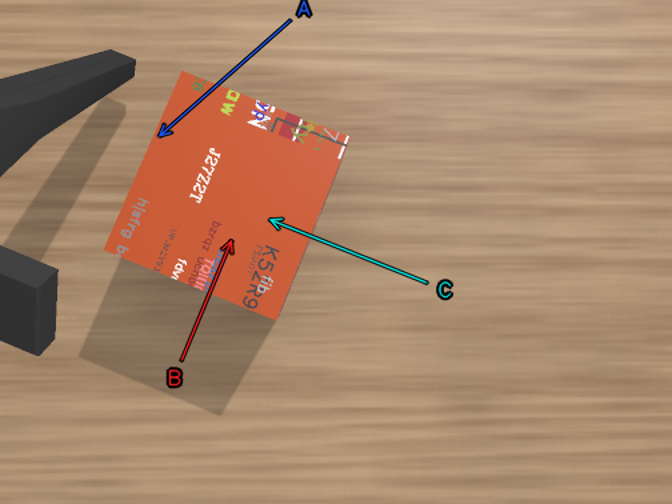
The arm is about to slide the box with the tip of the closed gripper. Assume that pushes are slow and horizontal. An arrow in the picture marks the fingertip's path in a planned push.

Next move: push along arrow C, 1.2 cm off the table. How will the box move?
It slides along with almost no turn.

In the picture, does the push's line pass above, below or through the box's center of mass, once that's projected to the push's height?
Through it

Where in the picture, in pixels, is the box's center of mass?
[236, 205]

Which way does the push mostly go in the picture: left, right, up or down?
left

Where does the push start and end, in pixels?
From [426, 282] to [270, 220]
